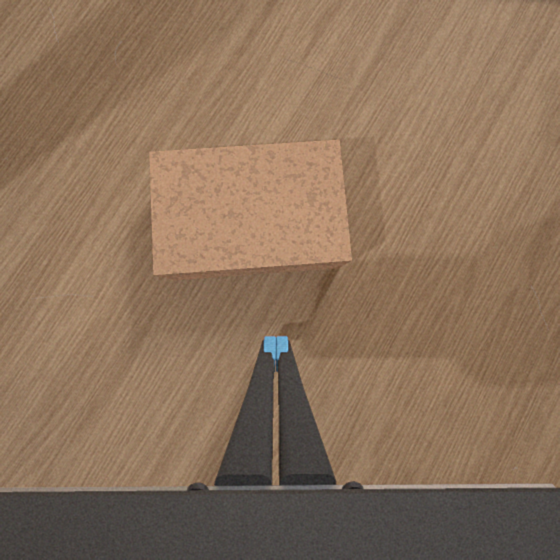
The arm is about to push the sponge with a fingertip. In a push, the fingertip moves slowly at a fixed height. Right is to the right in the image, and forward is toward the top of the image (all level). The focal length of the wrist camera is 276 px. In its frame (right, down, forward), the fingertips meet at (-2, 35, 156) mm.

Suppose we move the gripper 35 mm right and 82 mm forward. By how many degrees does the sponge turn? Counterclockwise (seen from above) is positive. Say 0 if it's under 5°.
33

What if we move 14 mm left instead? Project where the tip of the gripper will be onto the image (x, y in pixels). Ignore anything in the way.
(250, 342)
